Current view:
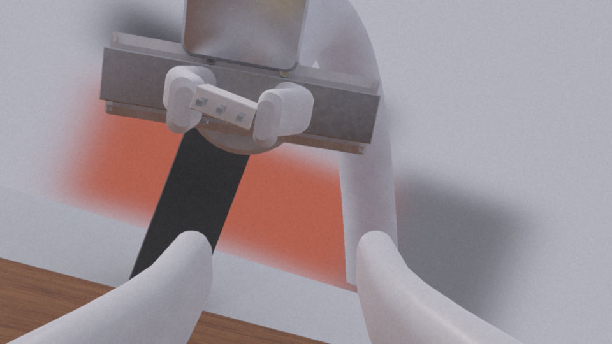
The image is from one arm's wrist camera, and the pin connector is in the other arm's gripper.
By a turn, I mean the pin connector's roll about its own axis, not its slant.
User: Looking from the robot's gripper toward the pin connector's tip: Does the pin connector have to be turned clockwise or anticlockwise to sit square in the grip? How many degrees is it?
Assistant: 12 deg clockwise
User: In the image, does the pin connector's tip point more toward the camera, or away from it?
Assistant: Toward
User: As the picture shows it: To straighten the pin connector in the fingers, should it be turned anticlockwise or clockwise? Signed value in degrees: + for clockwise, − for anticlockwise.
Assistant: -12
